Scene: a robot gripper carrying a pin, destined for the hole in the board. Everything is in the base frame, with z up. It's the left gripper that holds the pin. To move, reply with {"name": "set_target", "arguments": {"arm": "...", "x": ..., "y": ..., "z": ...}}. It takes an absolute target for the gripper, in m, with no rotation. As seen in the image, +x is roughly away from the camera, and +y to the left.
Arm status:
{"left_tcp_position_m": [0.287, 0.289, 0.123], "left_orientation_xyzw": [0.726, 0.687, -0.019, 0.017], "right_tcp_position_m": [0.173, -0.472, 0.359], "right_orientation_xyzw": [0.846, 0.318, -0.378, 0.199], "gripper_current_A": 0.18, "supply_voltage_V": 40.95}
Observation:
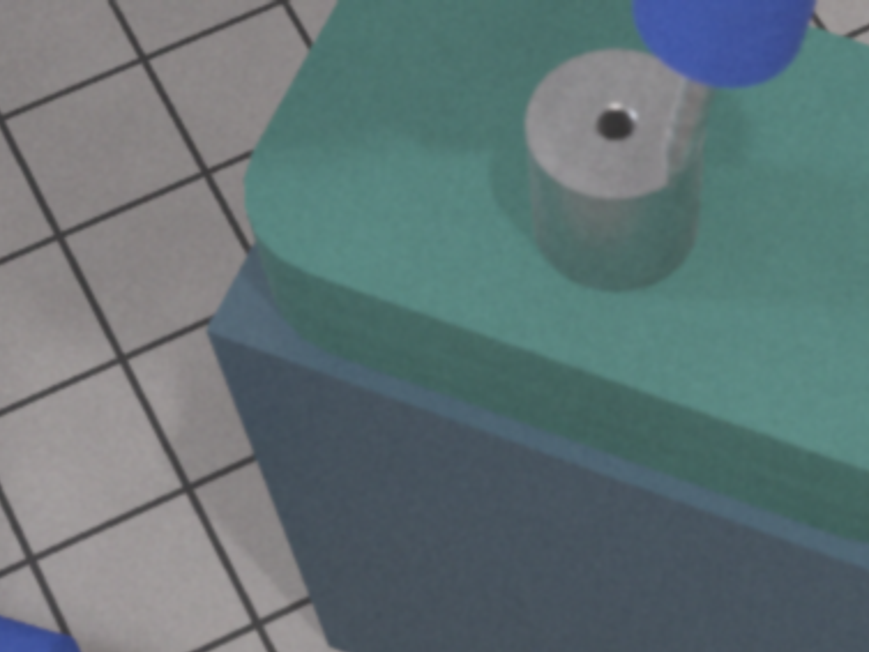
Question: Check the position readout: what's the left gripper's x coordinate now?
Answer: 0.287
